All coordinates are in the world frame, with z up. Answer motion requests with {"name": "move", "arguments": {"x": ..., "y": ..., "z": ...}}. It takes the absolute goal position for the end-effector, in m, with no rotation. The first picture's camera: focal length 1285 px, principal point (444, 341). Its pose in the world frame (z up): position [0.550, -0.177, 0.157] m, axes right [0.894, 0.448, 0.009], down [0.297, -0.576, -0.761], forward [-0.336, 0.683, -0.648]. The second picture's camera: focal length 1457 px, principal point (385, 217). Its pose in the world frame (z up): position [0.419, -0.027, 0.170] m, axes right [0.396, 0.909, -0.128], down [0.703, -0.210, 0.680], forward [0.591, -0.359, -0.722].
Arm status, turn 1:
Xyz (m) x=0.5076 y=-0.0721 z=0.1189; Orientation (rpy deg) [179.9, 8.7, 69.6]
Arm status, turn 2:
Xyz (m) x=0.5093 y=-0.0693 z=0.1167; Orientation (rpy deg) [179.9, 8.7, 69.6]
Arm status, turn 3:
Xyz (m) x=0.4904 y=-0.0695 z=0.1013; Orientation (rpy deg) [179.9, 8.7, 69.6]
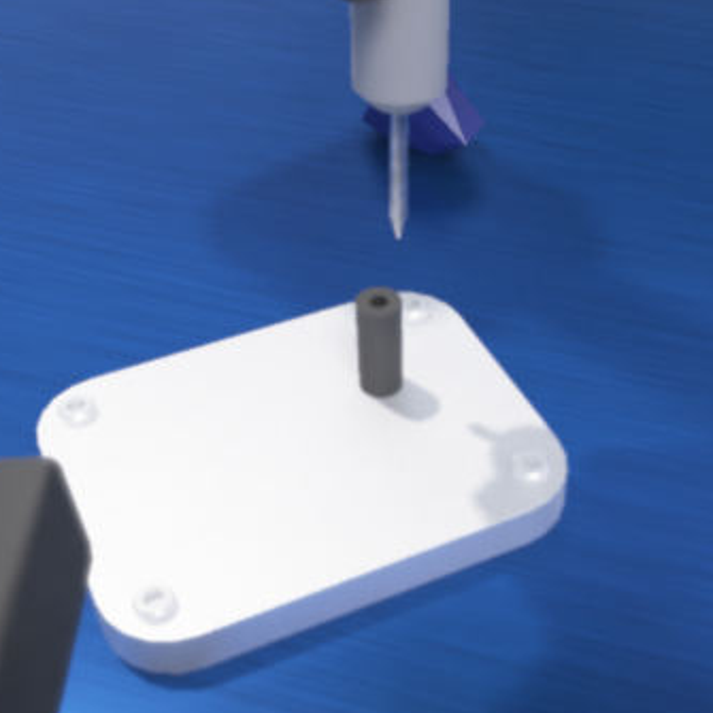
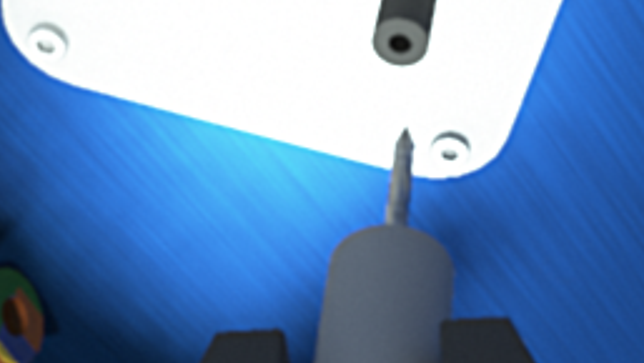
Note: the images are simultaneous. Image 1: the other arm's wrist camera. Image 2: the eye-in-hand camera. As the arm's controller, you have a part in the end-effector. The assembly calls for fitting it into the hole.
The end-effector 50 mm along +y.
{"name": "move", "arguments": {"x": 0.4904, "y": -0.0195, "z": 0.1013}}
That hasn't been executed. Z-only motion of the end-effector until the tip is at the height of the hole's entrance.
{"name": "move", "arguments": {"x": 0.4904, "y": -0.0695, "z": 0.0917}}
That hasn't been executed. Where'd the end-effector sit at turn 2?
x=0.5093 y=-0.0693 z=0.1167
